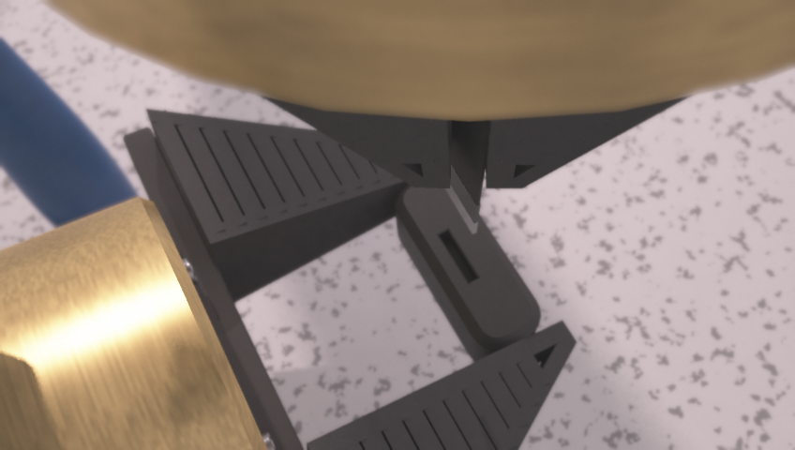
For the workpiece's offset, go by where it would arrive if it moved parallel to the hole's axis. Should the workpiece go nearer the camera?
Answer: No

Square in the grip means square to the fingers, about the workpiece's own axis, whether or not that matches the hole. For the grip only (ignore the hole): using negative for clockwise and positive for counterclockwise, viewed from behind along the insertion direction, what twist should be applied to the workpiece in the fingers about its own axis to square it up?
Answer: -29.7°

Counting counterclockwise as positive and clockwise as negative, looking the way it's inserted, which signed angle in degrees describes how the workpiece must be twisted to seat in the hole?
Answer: 2.3°
